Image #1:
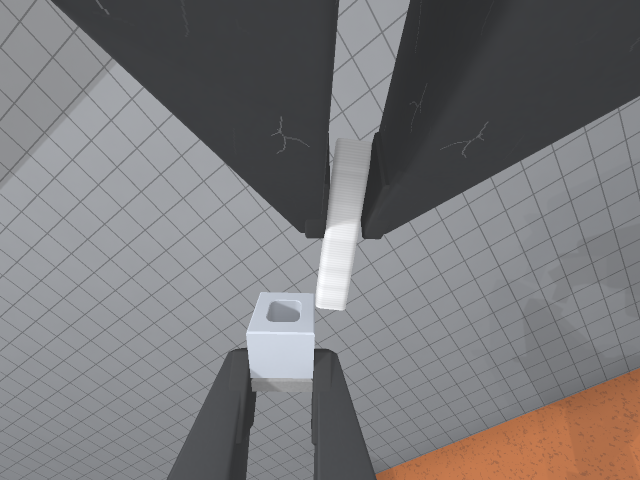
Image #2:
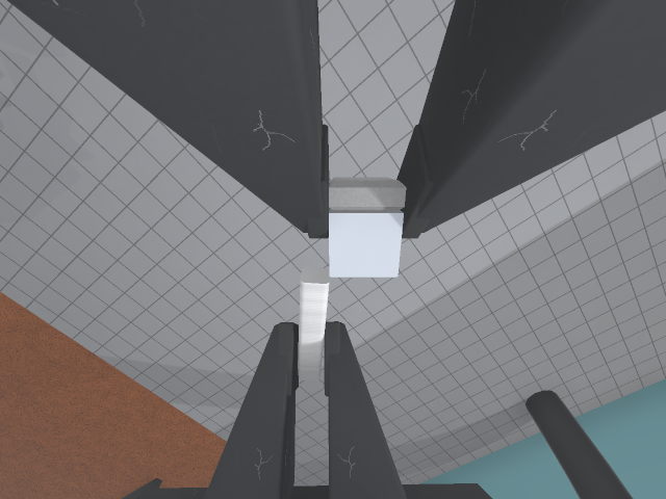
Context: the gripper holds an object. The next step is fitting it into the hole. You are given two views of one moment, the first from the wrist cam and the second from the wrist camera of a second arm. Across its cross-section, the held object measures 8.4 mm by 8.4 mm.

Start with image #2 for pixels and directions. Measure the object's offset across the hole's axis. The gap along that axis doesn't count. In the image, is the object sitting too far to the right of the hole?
No

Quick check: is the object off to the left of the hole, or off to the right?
It's off to the left.

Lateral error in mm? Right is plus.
-13.0 mm

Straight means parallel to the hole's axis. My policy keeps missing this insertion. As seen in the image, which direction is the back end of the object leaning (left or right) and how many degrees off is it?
Left, 5 degrees

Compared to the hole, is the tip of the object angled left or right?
Right.

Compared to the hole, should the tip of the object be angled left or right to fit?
Left.

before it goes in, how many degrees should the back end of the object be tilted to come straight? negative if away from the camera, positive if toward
+8°

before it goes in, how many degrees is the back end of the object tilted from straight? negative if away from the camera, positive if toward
-8°

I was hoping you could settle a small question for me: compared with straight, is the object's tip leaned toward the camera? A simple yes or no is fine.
Yes
